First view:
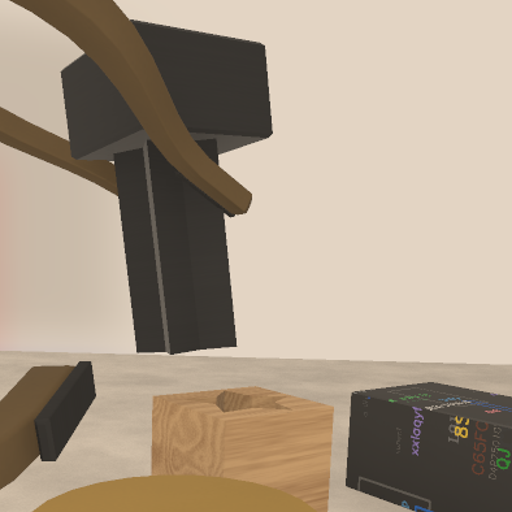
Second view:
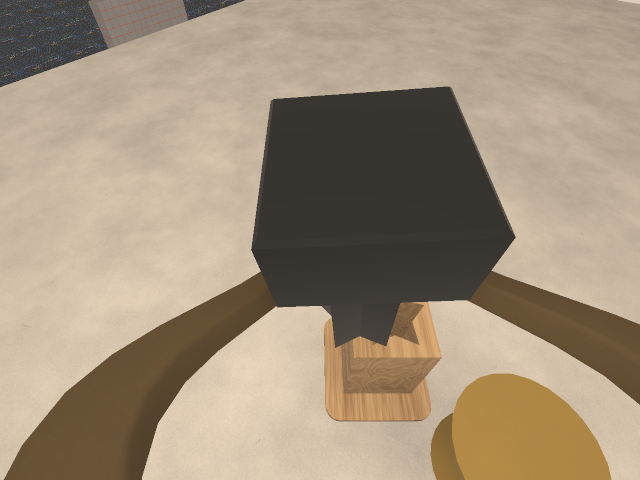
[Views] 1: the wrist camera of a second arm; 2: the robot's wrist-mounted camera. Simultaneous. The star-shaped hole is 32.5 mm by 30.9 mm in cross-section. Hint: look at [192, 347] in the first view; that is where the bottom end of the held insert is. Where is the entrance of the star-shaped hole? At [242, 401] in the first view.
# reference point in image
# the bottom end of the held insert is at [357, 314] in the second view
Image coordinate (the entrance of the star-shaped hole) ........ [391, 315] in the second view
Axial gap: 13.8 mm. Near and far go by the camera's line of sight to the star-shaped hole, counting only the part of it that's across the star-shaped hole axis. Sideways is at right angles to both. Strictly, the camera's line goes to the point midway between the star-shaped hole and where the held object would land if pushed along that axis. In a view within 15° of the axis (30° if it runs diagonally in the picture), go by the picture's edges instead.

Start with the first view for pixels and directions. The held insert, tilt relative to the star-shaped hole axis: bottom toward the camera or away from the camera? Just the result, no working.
Toward
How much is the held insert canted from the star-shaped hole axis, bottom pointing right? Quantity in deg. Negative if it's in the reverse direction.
8
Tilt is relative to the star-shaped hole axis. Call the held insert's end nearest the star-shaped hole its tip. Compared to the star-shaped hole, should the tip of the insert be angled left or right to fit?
Left.
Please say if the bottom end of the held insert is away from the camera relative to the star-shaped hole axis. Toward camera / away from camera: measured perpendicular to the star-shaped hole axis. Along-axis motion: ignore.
Yes
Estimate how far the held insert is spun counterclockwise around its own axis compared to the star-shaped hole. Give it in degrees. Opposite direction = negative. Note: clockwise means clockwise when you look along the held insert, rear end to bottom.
0
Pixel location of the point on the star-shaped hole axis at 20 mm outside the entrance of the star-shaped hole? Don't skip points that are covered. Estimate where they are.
[245, 332]
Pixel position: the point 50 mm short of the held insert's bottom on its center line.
[173, 176]
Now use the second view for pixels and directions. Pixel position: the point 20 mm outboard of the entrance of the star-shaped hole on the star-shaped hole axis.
[401, 292]
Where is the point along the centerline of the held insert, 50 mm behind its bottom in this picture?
[362, 246]
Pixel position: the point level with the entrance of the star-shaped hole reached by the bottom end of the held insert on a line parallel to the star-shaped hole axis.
[354, 328]
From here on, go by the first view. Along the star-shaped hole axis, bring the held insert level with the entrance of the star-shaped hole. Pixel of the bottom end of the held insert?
[191, 393]
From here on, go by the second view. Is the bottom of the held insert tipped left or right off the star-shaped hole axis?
Right
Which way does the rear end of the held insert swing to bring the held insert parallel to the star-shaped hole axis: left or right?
Right
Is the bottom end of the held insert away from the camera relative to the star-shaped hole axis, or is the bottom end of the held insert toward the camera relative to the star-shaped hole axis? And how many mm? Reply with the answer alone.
Toward, 13 mm
